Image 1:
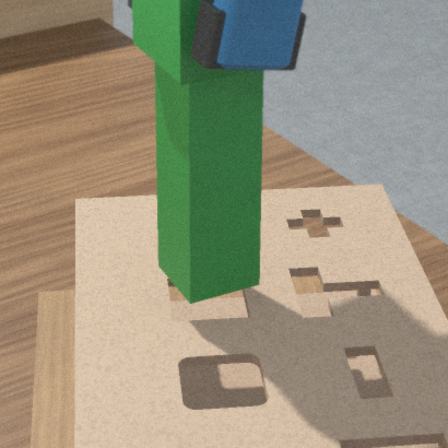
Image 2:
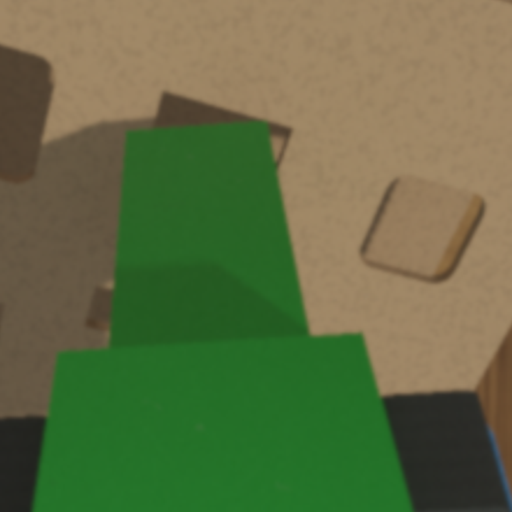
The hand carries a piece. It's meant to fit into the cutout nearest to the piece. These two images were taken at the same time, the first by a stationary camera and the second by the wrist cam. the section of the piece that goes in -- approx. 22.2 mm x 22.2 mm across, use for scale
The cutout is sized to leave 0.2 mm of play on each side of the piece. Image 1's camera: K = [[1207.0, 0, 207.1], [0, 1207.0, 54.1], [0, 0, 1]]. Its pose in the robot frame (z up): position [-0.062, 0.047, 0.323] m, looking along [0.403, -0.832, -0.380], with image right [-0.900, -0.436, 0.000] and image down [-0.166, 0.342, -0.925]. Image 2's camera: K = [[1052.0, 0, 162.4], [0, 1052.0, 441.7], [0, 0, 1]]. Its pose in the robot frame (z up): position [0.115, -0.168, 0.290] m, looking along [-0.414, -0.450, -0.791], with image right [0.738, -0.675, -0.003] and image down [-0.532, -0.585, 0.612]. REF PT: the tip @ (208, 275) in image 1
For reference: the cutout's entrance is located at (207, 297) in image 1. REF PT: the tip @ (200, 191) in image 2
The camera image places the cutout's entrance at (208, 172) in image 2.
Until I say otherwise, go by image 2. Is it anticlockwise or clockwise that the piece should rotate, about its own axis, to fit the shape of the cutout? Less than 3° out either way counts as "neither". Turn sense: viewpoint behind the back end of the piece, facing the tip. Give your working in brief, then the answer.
Across its tip, its midline runs from (132, 196) to (268, 186)
Matched to the cutout, that would run from (134, 173) to (264, 208)
So it's rolled about 20° anticlockwise
Answer: Clockwise

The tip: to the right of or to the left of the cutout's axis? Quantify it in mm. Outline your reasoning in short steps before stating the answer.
Tip at (200, 191), cutout at (208, 172)
Gap along the axis ≈ 8.7 mm
Pushed straight in, it lands at (198, 169)
Its miss has a component of 9.1 px to the left
Scale that way ≈ 5.88 px/mm
Offset = 9.1 / 5.88 = 1.5 mm
Answer: 1.5 mm left
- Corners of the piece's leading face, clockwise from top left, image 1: (158, 265), (224, 248), (259, 284), (190, 304)
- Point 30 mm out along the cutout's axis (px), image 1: (207, 208)
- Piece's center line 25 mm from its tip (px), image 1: (208, 200)
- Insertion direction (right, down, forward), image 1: [0.00, 0.93, 0.38]
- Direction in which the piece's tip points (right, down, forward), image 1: [0.00, 0.93, 0.38]
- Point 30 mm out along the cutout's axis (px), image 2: (214, 255)
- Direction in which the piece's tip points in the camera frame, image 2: [0.00, -0.61, 0.79]
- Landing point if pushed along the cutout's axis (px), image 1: (208, 300)

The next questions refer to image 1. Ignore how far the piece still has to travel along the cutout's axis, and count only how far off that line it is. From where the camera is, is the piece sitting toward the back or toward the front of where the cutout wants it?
front

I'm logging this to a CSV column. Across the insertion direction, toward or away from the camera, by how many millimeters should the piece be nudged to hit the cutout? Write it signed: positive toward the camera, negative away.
-1.6
